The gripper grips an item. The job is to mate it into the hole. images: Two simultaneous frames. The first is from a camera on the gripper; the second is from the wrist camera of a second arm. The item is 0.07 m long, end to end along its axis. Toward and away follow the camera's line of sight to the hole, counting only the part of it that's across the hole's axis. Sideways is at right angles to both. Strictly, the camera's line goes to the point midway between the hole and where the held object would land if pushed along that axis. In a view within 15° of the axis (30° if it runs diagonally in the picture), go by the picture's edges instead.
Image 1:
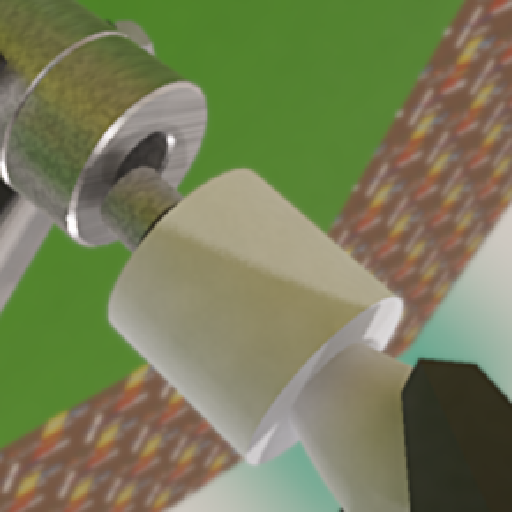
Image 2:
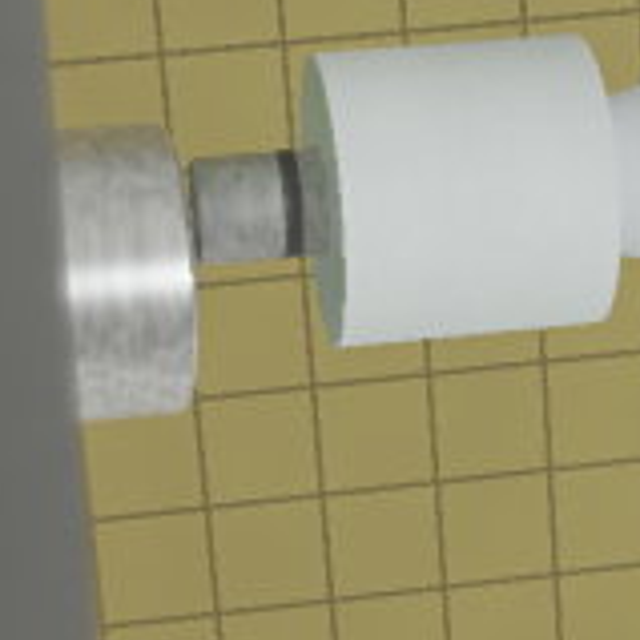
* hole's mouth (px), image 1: (142, 168)
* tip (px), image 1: (125, 194)
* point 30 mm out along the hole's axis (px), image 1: (403, 369)
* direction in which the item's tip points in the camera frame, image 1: [-0.66, -0.60, 0.46]
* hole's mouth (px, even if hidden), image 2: (173, 266)
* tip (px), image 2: (194, 211)
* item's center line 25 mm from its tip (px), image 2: (588, 177)
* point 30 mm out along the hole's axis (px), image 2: (630, 229)
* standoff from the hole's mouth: 1.4 mm
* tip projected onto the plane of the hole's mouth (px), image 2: (172, 213)
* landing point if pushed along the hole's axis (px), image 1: (115, 186)
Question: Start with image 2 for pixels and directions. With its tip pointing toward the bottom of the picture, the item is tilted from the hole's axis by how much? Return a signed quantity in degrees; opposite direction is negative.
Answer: +0.5
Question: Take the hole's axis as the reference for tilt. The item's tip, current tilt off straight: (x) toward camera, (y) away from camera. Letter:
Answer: y
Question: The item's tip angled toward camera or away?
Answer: away
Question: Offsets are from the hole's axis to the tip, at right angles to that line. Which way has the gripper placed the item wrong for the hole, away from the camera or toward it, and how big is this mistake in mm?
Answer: Toward the camera, 1.4 mm.
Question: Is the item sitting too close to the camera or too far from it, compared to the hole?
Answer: Too close
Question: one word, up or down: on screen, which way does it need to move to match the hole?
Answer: down
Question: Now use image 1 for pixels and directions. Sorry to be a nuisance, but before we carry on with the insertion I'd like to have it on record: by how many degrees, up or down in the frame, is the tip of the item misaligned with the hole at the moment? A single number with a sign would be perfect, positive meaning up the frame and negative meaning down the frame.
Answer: +4.5°
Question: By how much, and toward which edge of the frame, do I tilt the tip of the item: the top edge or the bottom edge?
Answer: 4.5° toward the bottom edge
